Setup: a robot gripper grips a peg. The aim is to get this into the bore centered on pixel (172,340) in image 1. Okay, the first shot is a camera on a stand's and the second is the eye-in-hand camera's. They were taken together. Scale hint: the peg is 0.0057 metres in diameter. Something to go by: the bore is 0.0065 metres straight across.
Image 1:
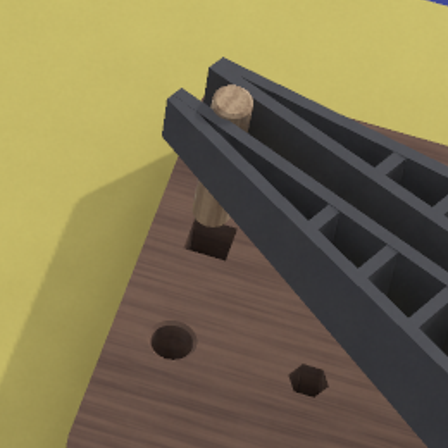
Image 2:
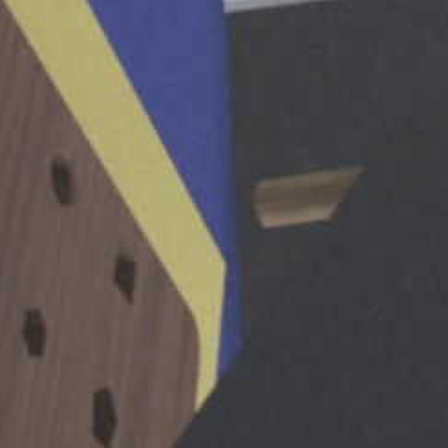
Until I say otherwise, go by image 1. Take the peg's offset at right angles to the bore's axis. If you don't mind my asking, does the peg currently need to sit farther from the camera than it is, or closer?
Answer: closer

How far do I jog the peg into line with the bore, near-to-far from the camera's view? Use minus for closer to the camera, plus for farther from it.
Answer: -7.6 mm

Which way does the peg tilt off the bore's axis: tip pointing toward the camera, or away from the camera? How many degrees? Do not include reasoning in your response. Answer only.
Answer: away, 5°

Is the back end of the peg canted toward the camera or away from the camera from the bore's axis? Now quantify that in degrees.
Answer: toward, 5°

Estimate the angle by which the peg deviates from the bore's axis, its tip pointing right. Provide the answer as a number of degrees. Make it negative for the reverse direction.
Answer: -1

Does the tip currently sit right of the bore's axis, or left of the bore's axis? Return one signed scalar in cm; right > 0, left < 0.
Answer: 0.27

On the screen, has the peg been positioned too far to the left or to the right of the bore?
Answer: It has been positioned too far to the right.
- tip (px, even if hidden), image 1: (211, 212)
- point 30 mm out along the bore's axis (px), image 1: (192, 215)
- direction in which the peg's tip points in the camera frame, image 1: [-0.09, 0.54, 0.84]
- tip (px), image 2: (260, 204)
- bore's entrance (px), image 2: (64, 178)
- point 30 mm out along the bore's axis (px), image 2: (308, 148)
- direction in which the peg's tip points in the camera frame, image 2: [-0.97, 0.15, 0.17]
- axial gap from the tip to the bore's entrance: 2.21 cm
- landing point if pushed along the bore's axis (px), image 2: (87, 225)
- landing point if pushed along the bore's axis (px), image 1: (196, 303)
